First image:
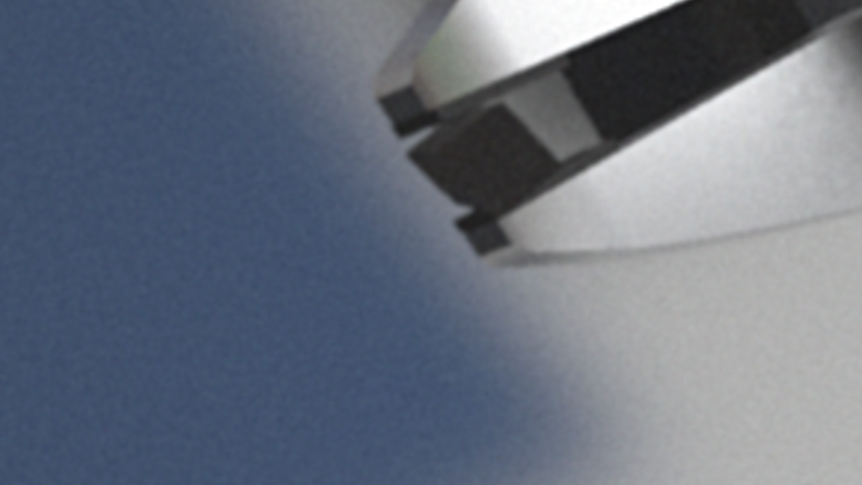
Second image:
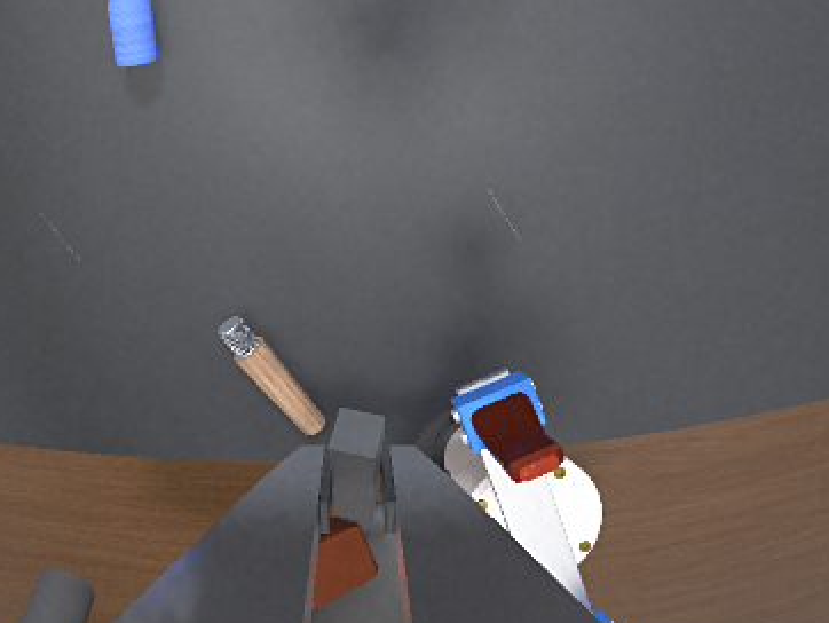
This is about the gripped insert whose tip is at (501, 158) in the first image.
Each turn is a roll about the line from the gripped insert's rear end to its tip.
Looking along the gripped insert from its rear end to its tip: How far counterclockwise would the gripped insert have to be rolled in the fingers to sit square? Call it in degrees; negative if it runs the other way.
14
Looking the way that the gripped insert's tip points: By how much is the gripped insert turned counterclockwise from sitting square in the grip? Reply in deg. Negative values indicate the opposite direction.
-14
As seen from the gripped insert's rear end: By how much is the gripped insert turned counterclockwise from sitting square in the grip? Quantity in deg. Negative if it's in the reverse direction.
-14
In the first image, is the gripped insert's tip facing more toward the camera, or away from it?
toward
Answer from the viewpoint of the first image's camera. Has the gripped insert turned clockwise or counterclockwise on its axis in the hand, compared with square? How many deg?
14° counterclockwise
